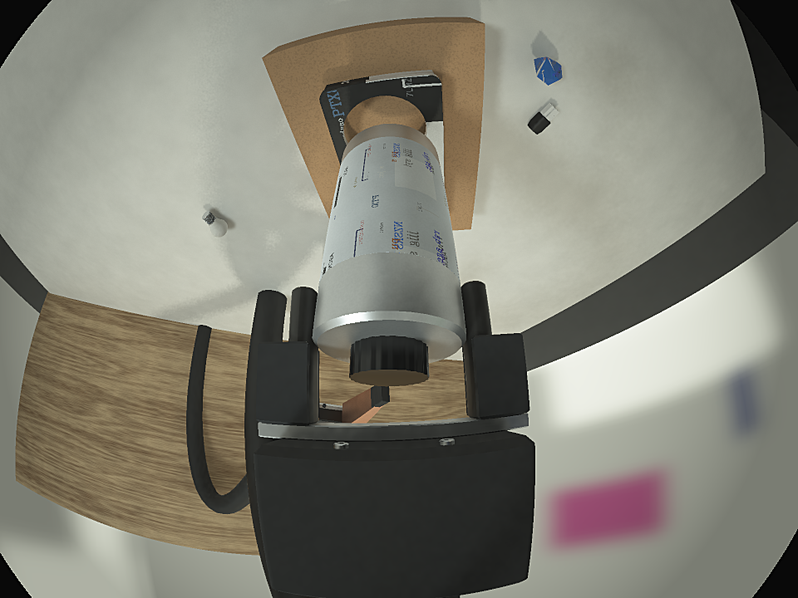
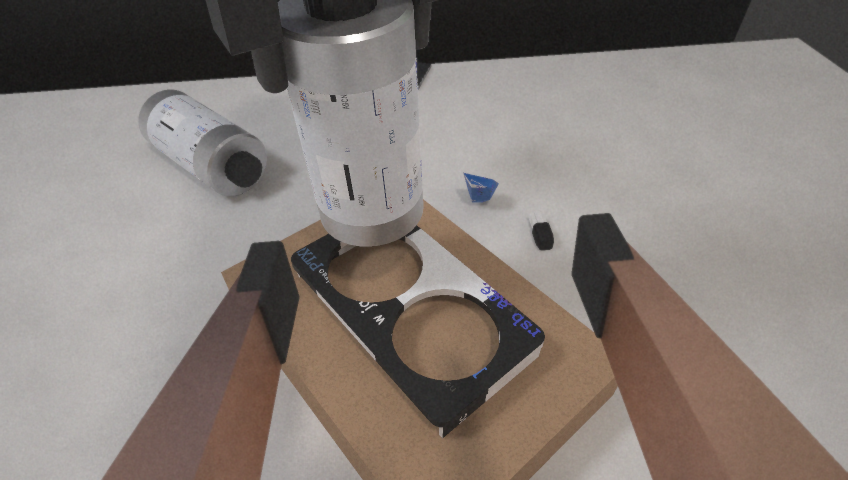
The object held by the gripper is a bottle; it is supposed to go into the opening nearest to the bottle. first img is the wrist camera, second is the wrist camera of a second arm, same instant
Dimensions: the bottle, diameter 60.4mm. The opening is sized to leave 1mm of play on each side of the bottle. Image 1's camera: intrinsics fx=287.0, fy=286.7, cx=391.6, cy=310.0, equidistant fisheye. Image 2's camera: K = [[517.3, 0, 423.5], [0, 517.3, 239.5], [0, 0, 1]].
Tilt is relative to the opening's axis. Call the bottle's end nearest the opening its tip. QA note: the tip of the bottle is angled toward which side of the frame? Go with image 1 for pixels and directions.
Right
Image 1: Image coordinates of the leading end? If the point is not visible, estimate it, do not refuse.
x=390, y=163
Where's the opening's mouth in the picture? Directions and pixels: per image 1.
x=384, y=132
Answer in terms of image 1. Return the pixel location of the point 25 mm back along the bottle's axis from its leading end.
x=390, y=187
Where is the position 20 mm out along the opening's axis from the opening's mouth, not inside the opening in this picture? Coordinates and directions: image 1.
x=385, y=145
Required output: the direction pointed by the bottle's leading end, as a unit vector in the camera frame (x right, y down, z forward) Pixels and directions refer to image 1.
[0.00, -0.90, 0.44]
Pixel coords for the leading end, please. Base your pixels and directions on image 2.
x=372, y=210
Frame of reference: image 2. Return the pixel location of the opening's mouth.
x=374, y=263
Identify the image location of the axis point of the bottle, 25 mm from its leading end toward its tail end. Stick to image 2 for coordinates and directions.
x=367, y=178
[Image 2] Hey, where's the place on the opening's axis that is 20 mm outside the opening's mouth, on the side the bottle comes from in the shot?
x=372, y=242
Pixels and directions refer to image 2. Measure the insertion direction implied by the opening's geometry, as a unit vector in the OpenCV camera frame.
[0.01, 0.70, 0.72]
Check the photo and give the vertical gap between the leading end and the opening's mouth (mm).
44.5
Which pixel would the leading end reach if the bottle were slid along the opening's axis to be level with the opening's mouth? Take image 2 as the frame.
x=377, y=261
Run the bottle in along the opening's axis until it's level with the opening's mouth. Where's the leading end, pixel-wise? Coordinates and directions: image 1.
x=388, y=131
